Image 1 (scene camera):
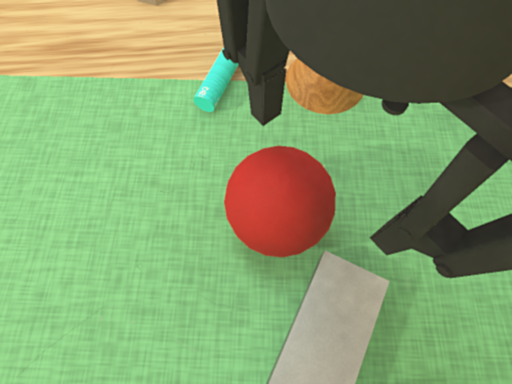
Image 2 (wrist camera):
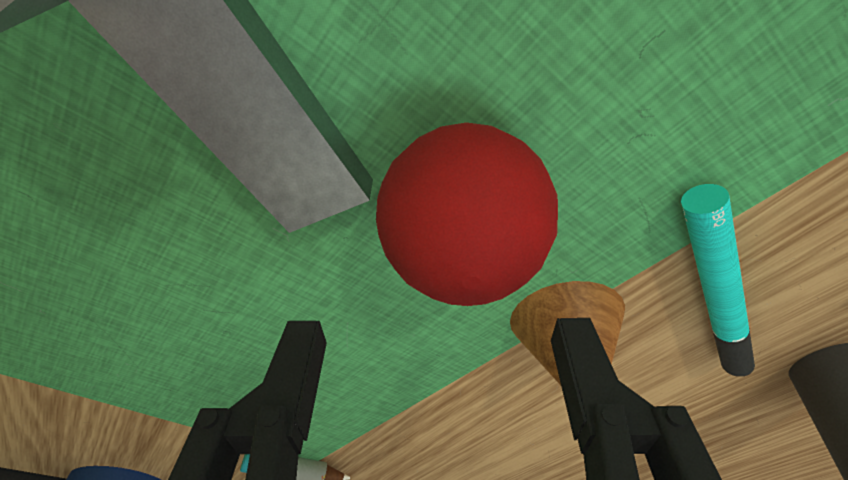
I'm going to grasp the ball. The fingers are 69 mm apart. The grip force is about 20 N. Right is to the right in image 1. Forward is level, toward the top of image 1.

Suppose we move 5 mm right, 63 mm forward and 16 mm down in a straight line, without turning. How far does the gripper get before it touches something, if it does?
All the way
